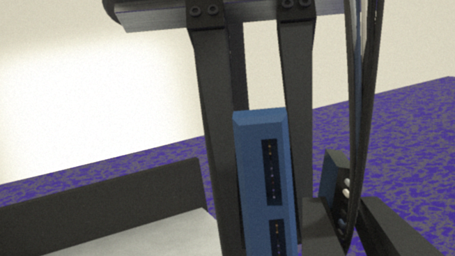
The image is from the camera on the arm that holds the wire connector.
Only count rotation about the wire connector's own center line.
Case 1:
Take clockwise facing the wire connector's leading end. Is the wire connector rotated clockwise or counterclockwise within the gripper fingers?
counterclockwise
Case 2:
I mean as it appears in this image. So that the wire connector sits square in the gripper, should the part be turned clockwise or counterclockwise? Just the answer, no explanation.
counterclockwise
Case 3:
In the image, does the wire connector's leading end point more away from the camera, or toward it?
away
